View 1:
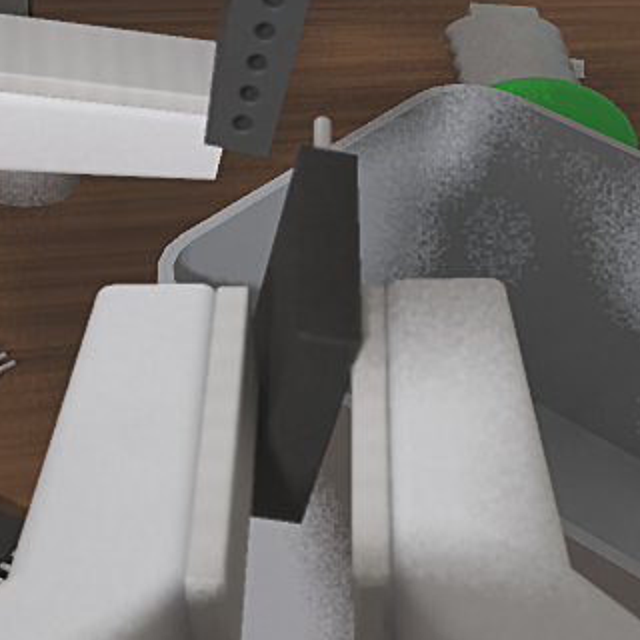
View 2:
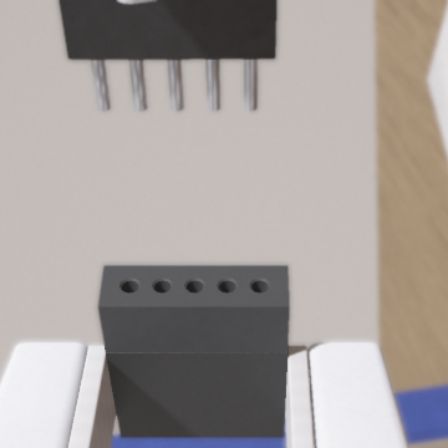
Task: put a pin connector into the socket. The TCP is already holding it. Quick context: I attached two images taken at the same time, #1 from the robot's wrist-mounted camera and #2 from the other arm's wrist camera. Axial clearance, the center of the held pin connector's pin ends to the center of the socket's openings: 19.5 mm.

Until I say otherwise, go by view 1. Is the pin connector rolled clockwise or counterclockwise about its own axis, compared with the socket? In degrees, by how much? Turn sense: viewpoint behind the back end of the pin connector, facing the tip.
0 deg

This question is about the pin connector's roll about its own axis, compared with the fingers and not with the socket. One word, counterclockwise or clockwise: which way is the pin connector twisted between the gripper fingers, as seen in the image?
clockwise

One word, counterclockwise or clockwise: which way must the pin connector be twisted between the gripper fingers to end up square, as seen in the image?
counterclockwise
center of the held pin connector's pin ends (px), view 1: (303, 191)
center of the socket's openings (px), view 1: (257, 64)
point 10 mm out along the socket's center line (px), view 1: (252, 125)
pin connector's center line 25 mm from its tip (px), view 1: (299, 404)
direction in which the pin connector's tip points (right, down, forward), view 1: [-0.04, -0.64, 0.77]
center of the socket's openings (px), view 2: (194, 285)
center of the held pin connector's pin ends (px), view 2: (177, 107)
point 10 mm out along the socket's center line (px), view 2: (190, 215)
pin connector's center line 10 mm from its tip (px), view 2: (170, 10)
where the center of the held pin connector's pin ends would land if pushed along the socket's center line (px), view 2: (187, 255)
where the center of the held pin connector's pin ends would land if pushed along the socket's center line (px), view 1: (308, 65)
